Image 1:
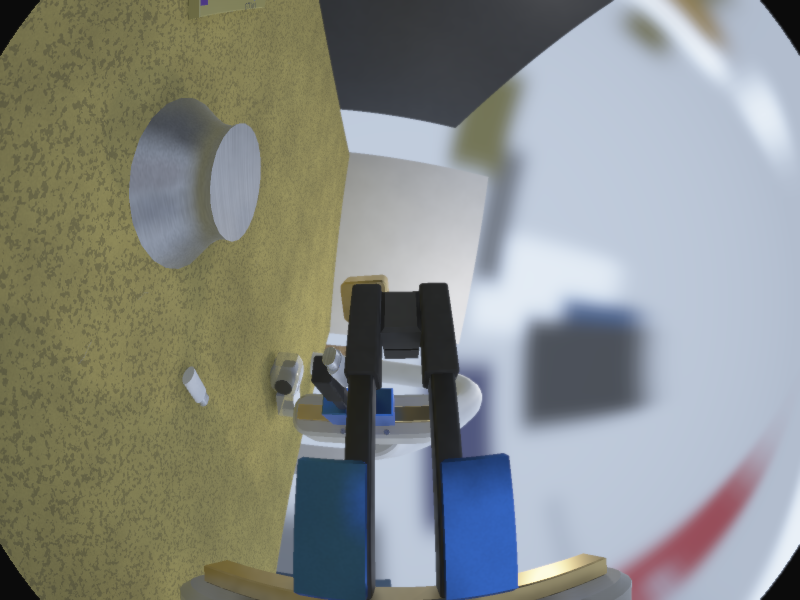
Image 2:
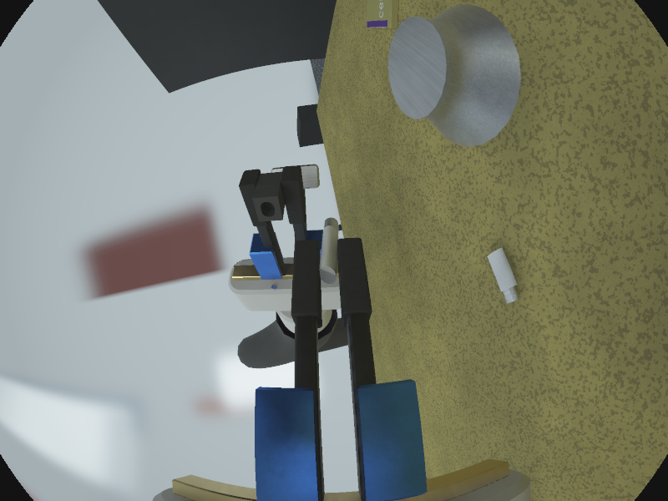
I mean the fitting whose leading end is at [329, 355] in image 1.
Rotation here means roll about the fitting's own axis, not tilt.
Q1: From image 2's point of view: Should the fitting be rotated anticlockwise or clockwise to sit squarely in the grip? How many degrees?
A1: clockwise, 8°
